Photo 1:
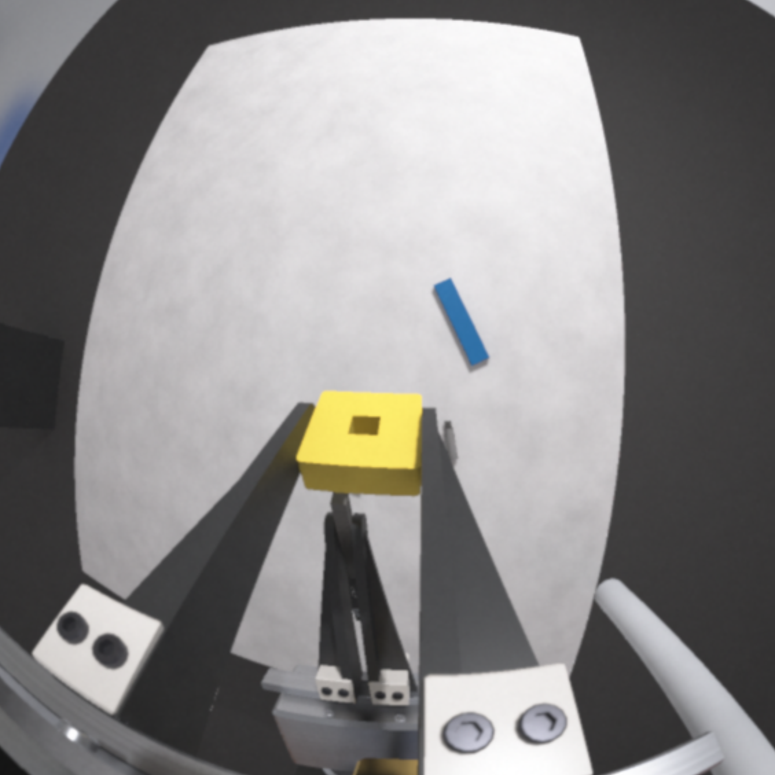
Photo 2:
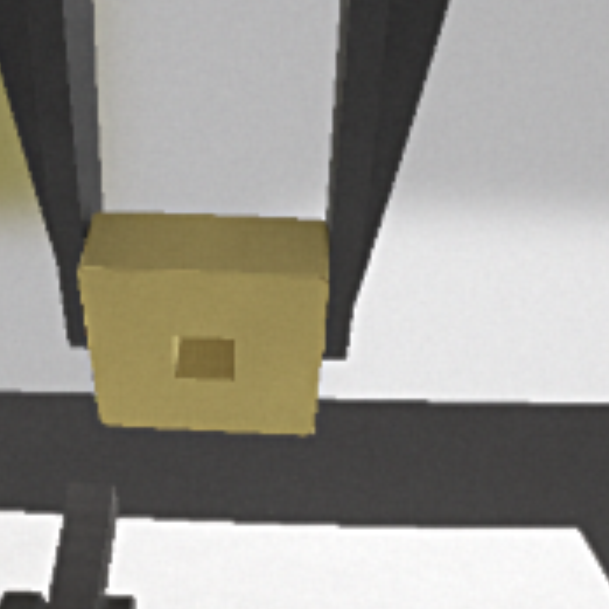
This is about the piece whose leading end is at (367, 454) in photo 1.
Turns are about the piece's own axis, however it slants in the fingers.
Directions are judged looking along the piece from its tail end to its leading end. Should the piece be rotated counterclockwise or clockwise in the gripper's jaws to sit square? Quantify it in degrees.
0 degrees
